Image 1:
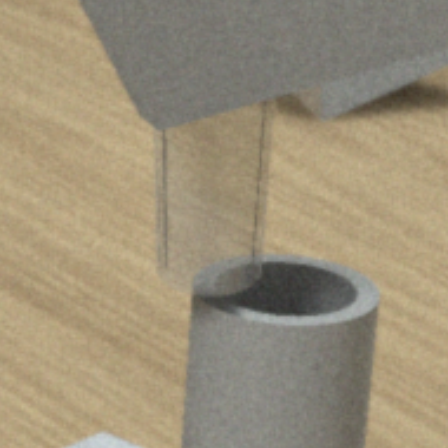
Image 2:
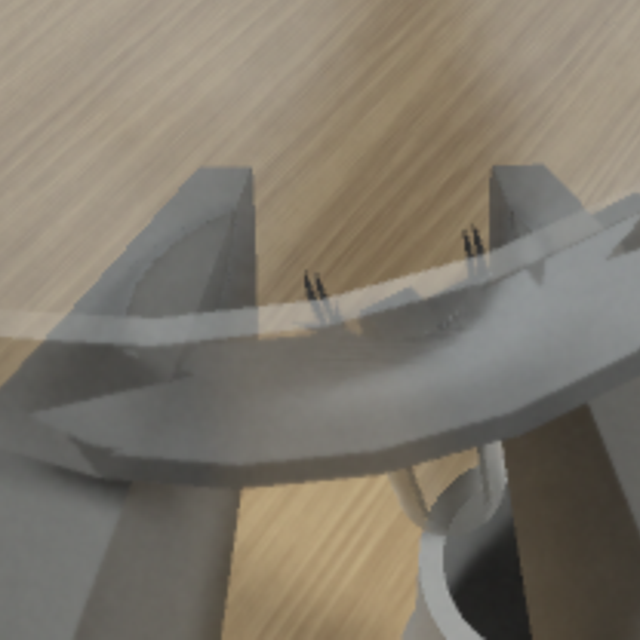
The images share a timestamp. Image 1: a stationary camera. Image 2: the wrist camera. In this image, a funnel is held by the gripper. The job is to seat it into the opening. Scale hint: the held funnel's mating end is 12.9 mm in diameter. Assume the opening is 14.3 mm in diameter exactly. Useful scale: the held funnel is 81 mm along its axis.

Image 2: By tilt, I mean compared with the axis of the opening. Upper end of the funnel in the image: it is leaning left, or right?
left

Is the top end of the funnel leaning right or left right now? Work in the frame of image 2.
Left

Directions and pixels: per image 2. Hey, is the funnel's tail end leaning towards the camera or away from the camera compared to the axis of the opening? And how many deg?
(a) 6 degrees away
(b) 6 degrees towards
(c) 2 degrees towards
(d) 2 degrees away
c

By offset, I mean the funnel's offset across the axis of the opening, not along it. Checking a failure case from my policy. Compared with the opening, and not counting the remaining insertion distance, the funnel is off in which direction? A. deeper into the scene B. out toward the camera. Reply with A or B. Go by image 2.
A

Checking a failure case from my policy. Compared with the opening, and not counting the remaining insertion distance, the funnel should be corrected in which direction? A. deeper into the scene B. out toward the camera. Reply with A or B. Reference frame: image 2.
B
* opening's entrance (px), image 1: (285, 288)
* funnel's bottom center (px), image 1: (208, 269)
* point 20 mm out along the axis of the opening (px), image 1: (301, 100)
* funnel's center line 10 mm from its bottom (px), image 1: (211, 180)
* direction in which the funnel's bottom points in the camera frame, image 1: [0.05, 0.84, 0.53]
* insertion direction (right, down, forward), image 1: [-0.01, 0.91, 0.42]
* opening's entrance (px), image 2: (522, 564)
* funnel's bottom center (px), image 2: (449, 477)
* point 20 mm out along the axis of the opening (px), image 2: (543, 474)
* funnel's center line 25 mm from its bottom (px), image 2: (415, 350)
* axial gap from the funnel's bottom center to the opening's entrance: 3 mm
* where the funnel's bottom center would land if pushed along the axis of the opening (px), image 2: (447, 491)
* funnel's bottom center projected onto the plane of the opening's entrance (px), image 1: (206, 300)

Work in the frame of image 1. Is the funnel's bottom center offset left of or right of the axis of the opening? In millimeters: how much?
8 mm left

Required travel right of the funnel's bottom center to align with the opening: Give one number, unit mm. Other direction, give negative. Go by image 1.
8
